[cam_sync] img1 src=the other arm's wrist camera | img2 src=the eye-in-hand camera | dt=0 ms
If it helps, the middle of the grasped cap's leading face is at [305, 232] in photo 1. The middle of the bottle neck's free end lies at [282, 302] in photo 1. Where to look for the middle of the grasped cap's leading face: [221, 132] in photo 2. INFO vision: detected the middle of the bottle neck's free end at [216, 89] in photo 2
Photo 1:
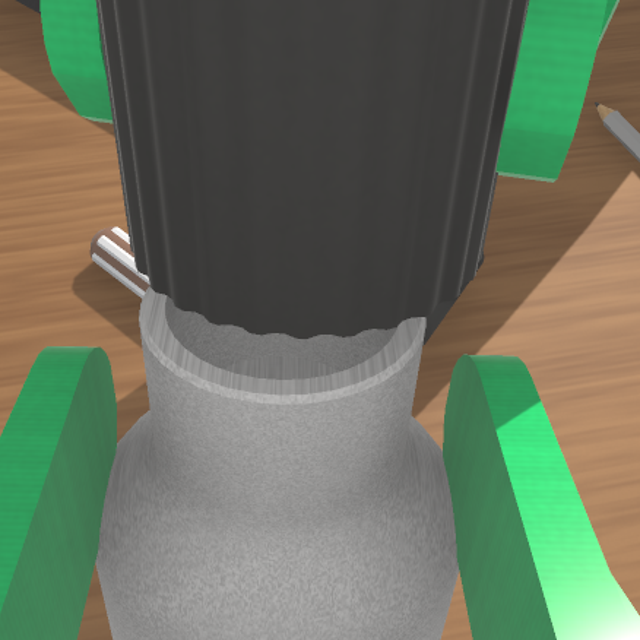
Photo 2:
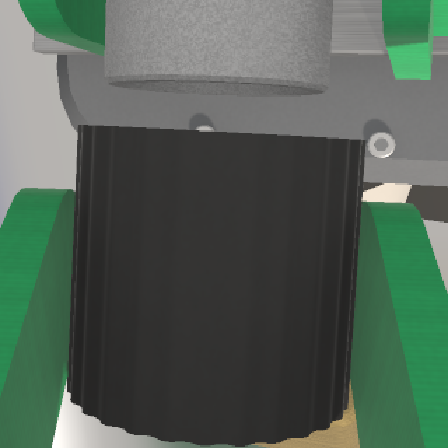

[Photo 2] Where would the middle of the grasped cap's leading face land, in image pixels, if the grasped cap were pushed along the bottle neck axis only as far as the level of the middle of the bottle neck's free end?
[223, 86]
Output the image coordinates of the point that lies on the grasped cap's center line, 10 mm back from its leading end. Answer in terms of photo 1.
[308, 129]
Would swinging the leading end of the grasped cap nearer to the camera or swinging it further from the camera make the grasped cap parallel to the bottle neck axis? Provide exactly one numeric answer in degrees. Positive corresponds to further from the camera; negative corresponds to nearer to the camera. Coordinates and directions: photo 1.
0.2
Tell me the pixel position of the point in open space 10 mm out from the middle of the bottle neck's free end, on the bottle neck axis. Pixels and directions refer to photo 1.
[284, 206]
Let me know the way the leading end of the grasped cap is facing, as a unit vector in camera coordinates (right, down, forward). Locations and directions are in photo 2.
[0.05, -1.00, -0.07]
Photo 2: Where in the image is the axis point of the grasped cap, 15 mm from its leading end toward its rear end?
[214, 262]
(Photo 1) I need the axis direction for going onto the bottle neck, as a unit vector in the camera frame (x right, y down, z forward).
[-0.01, 0.77, 0.63]
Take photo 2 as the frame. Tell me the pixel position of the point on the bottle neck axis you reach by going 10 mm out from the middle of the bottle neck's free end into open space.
[212, 172]
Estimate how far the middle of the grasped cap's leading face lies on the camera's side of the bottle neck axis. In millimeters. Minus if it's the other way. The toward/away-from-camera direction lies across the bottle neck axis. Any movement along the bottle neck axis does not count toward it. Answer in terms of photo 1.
-4.1
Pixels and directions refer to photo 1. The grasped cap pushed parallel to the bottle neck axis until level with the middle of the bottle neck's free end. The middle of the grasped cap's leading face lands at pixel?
[303, 278]
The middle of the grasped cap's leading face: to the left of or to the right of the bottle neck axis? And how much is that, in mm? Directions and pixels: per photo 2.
0.9 mm right
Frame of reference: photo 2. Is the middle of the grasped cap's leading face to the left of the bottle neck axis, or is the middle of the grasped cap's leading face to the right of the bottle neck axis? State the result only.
Right
